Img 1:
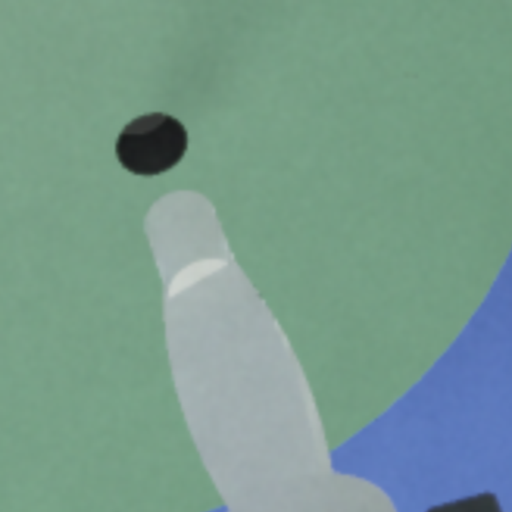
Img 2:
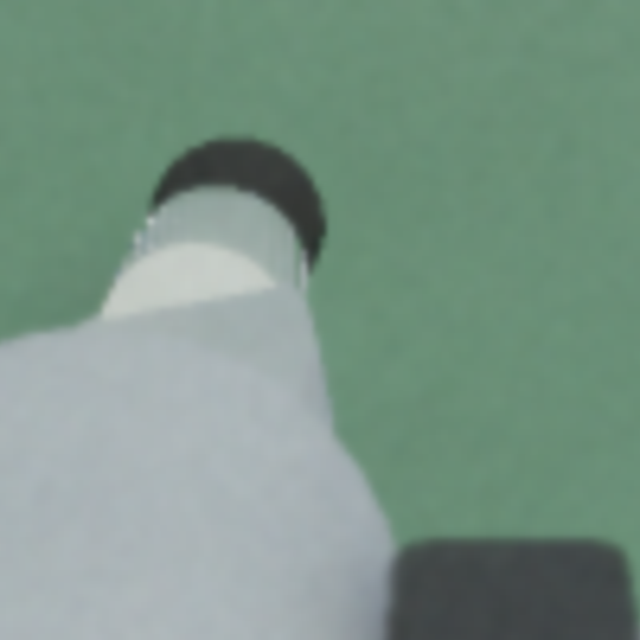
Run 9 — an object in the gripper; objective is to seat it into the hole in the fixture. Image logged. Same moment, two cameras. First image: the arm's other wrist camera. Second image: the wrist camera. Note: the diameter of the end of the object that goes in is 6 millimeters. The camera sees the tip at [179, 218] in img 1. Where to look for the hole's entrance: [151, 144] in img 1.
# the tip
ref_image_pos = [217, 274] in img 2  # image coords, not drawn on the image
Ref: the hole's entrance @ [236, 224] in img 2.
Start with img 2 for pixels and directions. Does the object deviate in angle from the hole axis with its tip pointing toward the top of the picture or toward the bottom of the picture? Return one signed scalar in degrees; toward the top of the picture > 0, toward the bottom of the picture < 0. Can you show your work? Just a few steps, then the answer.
Tip at [217, 274]
30 mm back along its center line: [135, 527]
If it were straight, that would be at [133, 527]
The difference has a component of 0.5 px toward the top of the picture
At about 38.59 px/mm, that's 0.5 / 38.59 = 0.0 mm
Its back end leans asin(0.0 / 30) = 0° that way
=> 0
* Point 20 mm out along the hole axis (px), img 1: [205, 288]
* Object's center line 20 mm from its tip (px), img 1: [237, 377]
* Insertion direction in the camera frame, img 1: [-0.24, -0.70, 0.67]
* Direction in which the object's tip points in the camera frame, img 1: [-0.24, -0.70, 0.67]
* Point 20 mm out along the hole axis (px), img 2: [194, 353]
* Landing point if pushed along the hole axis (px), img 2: [237, 213]
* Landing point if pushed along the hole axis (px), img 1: [152, 148]

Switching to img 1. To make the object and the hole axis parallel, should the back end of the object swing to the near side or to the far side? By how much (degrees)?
0°
